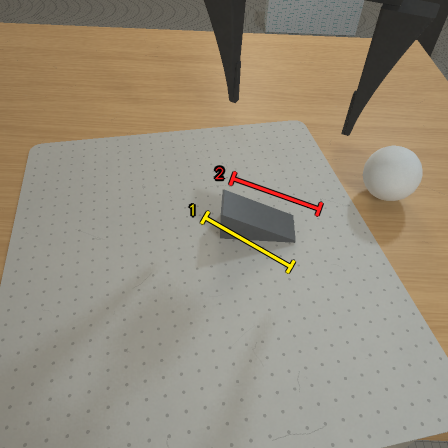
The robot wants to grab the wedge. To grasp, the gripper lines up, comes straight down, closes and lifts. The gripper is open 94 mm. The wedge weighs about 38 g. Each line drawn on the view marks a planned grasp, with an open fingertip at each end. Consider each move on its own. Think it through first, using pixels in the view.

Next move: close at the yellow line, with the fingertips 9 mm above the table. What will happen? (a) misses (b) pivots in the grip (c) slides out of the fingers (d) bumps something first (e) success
Open fingertips: [205, 217] and [290, 266]
Way in: clear.
The fingers overlap it by 23 mm from their tips.
They meet a corner or a slope.
That's too steep for friction to hold.
Answer: c

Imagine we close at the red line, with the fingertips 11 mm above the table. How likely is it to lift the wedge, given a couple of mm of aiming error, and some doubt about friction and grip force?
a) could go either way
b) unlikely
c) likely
Open fingertips: [232, 178] and [319, 209]
Way in: clear.
Between the pads: nothing. They close 17 mm to the side of it.
Answer: b
